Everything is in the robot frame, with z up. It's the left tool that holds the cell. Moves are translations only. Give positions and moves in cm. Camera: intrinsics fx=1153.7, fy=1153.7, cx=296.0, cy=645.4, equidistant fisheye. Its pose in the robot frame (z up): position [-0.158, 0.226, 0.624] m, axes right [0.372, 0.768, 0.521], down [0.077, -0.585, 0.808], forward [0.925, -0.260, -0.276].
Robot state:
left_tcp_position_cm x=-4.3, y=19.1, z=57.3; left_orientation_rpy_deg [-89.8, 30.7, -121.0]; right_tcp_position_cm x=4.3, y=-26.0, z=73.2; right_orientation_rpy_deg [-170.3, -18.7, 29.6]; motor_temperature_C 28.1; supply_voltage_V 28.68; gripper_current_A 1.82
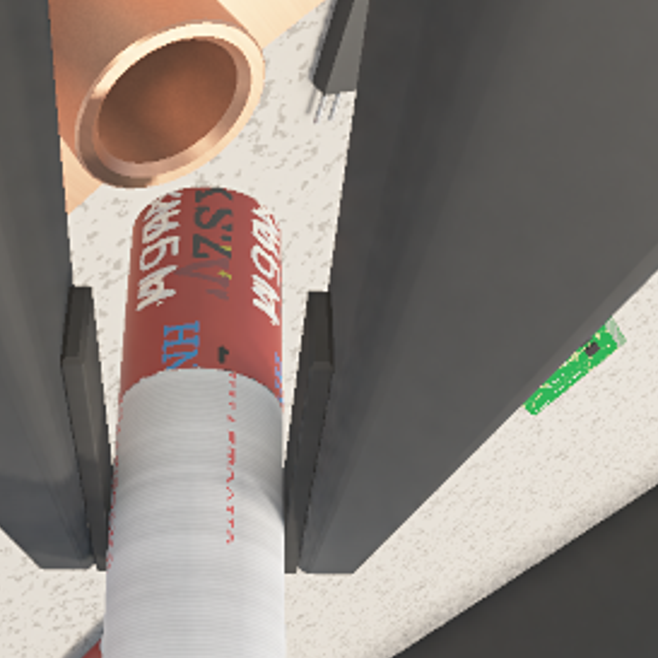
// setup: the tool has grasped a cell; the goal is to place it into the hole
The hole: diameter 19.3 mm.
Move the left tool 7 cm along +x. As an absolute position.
x=2.7, y=19.1, z=57.3
